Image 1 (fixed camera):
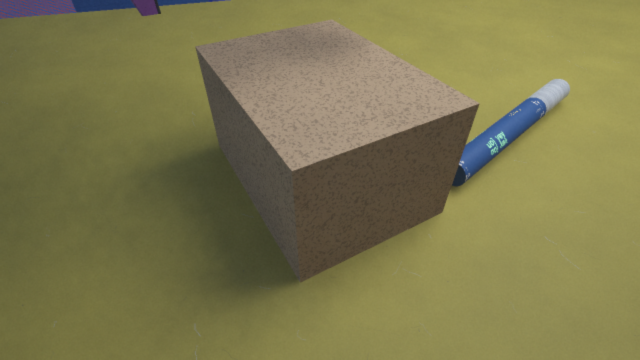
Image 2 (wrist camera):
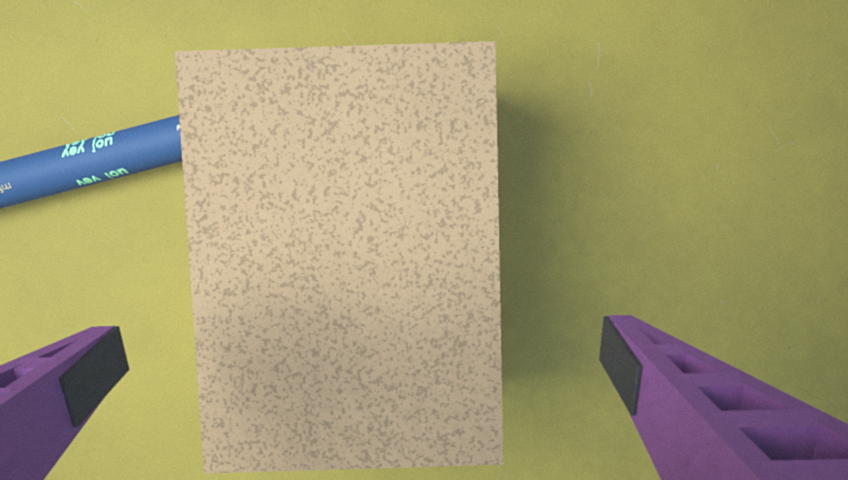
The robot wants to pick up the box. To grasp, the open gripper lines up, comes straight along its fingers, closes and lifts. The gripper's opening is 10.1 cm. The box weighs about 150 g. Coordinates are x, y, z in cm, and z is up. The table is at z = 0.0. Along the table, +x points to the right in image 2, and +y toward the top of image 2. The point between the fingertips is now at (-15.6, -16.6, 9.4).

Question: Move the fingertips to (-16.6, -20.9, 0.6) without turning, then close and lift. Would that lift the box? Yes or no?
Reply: Yes

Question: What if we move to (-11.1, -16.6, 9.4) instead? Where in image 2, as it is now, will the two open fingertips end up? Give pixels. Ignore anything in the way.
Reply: (339, 347) and (815, 337)

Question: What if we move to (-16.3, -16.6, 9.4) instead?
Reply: (95, 349) and (570, 339)

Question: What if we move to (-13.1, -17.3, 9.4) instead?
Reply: (246, 379) and (719, 369)
